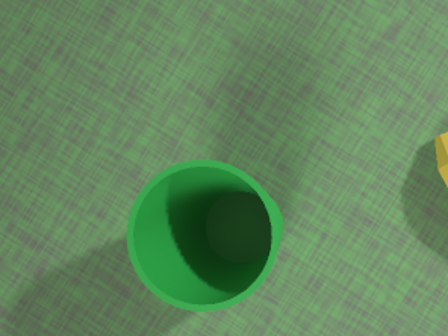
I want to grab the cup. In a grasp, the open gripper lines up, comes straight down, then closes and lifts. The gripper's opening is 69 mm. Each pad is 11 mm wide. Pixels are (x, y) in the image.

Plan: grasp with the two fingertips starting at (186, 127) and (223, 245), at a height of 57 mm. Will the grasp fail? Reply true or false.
false
